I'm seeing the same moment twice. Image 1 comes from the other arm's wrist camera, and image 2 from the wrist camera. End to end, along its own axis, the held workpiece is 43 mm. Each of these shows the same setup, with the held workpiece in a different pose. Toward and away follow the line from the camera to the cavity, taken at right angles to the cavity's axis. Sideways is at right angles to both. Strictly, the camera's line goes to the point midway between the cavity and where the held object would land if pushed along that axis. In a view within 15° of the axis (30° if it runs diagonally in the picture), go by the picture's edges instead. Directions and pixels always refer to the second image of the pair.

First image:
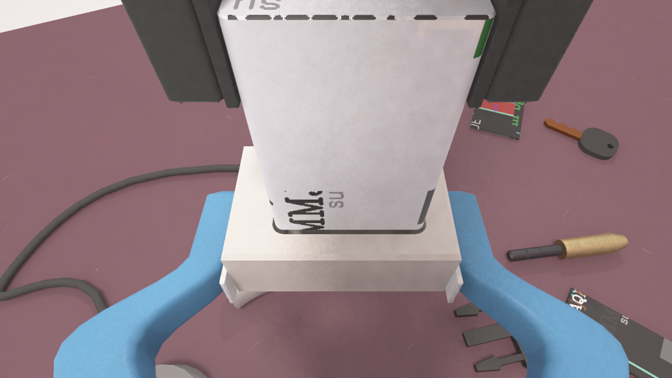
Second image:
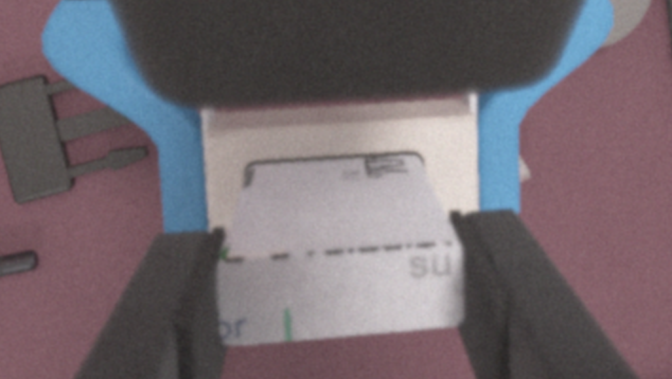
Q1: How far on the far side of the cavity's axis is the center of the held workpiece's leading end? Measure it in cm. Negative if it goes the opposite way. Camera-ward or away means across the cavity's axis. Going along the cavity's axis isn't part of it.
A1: 0.00

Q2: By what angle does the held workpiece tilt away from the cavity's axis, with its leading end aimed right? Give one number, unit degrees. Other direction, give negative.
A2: 0

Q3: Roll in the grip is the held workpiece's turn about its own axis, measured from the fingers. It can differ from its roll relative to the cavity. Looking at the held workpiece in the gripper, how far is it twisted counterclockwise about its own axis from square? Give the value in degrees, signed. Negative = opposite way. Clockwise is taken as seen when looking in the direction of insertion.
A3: 0

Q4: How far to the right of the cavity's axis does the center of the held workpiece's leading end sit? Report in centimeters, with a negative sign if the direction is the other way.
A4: 0.00

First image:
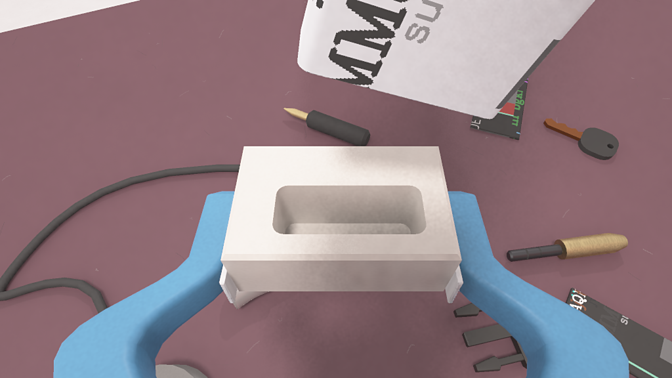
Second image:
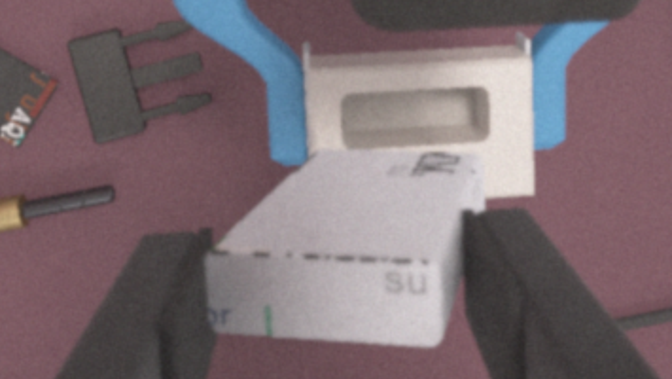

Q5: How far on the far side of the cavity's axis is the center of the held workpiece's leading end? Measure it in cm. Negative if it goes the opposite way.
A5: 0.06

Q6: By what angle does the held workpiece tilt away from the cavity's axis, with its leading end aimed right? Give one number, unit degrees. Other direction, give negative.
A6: 17

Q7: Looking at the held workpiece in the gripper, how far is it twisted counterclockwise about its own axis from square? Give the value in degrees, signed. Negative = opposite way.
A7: 0

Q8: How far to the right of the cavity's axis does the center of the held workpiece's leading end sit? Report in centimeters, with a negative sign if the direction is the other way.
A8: -0.71
